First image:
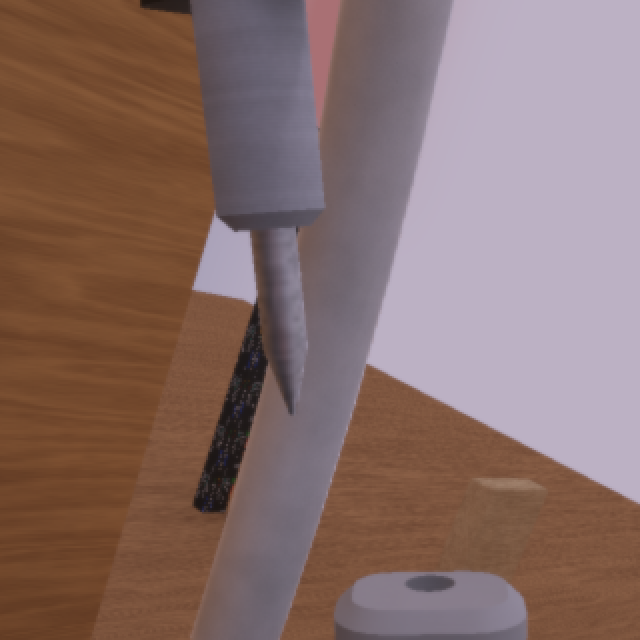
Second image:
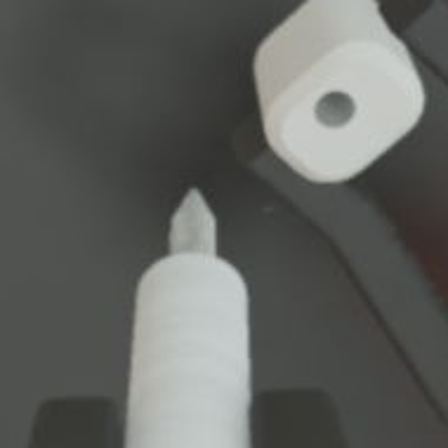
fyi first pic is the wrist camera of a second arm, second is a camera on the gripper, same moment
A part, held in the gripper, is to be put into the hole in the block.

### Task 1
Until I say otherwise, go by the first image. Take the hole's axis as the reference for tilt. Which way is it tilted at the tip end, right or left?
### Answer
right

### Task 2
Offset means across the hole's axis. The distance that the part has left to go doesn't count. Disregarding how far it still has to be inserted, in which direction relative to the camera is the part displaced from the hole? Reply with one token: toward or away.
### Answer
away

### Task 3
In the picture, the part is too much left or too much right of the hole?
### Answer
Too much left

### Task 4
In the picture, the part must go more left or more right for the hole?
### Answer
More right

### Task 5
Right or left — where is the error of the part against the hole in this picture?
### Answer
Left
